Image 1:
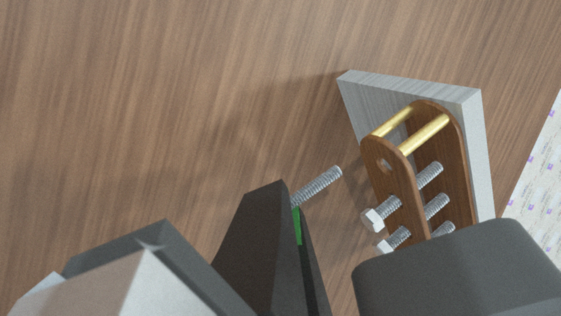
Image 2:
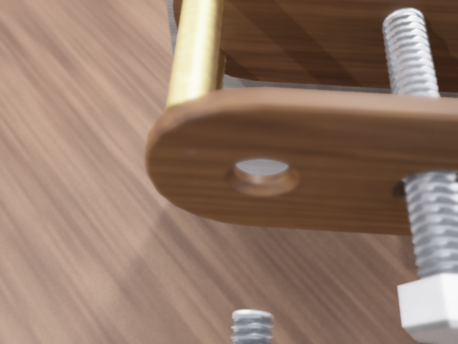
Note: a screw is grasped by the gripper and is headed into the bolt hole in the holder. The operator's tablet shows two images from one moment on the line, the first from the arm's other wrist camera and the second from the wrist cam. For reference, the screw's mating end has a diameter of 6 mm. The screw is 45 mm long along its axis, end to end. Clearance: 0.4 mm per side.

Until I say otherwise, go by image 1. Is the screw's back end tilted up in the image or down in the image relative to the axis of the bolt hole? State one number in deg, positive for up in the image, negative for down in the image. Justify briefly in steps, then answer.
Tip at (338, 170)
20 mm back along its center line: (302, 194)
If it were straight, that would be at (303, 196)
The difference has a component of 1.6 px up in the image
At about 2.31 px/mm, that's 1.6 / 2.31 = 0.7 mm
Its back end leans asin(0.7 / 20) = 2° that way, so its tip points down in the image
=> 2
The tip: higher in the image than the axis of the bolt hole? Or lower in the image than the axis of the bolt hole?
higher
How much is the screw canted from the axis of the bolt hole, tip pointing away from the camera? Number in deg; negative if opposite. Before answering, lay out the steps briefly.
Tip at (338, 170)
20 mm back along its center line: (302, 194)
If it were straight, that would be at (303, 196)
The difference has a component of 0.1 px farther from the camera
At about 0.53 px/mm, that's 0.1 / 0.53 = 0.2 mm
Its back end leans asin(0.2 / 20) = 1° that way, so its tip points closer to the camera
=> -1
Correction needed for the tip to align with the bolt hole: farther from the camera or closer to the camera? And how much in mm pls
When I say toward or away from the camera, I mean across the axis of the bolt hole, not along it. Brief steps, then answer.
Image 1: tip at (338, 170), bolt hole at (384, 166)
Image 2: tip at (253, 313), bolt hole at (261, 178)
Let g be the gap along the axis, d the offset away from image 1's camera, and s the offset downward in image 1
s ≈ -10.7 mm
In image 1 it looks 16.4 mm out along the axis: 0.9 g + 0.44 d + 0.02 s = 16.4
In image 2 it looks -0.6 mm across the axis (right is positive): 0.6 d + 0.8 s = -0.6
Solving: g = 12.0 mm, d = 13.3 mm
=> closer, 13.3 mm
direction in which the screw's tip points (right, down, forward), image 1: [0.82, -0.53, 0.22]
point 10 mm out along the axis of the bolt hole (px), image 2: (259, 259)
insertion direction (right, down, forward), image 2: [0.06, -0.87, 0.49]
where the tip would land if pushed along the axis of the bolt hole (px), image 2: (256, 232)
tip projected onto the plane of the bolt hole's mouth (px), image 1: (358, 155)
